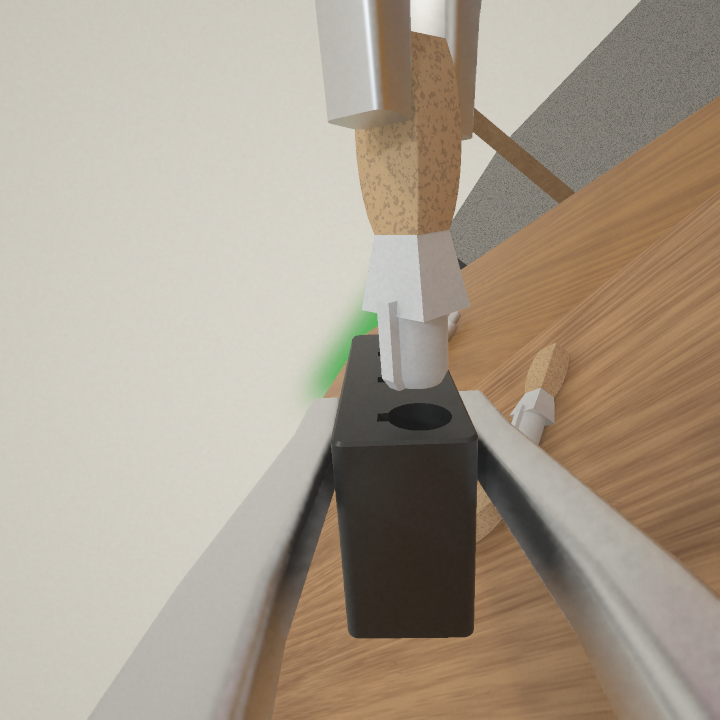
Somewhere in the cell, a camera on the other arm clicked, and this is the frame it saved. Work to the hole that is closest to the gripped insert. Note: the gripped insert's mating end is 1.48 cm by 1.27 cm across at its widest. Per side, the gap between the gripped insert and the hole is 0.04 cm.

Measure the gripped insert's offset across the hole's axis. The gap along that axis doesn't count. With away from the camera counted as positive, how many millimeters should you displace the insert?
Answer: -2 mm
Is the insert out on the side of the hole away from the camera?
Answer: Yes
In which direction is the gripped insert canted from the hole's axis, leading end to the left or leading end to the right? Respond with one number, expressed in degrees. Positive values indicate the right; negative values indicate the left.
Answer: +1
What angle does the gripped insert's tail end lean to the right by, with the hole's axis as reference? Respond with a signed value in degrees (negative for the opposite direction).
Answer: -1
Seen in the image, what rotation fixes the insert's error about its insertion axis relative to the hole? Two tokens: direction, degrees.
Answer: clockwise 42
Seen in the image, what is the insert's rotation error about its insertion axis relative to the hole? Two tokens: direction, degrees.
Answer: anticlockwise 42
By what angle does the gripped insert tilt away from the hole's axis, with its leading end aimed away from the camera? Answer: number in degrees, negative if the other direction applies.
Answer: +2
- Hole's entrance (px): (419, 415)
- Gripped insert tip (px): (417, 379)
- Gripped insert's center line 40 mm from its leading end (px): (408, 172)
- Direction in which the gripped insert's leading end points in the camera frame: [0.09, 0.94, 0.34]
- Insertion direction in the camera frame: [0.06, 0.95, 0.31]
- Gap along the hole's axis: 7 mm
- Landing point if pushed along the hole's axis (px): (418, 411)
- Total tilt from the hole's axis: 3°
